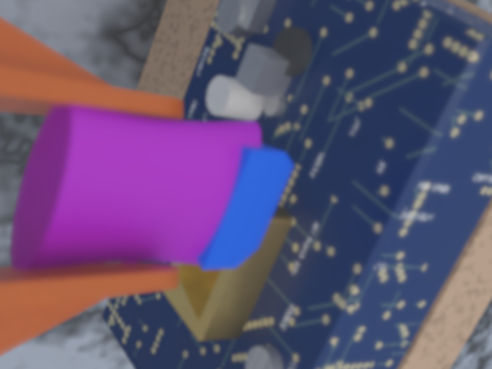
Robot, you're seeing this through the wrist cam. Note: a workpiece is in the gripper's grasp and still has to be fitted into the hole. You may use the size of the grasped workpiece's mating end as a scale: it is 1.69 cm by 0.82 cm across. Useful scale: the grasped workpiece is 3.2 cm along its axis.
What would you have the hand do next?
Tilt the workpiece's tail end 3° toward the top of the picture and 5° to the far side, pivoting on its tip. Shift the workpiece 9 mm toward the bottom of the picture and 20 mm to the far side. Then push it straight in.

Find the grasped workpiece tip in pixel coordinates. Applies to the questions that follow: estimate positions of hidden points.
(261, 195)

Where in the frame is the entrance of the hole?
(205, 255)

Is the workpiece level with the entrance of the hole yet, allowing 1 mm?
No

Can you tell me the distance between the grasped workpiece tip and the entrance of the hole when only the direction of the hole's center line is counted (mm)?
5

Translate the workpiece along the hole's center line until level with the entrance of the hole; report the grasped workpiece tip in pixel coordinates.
(292, 198)

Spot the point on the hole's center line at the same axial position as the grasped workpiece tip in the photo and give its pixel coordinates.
(175, 254)
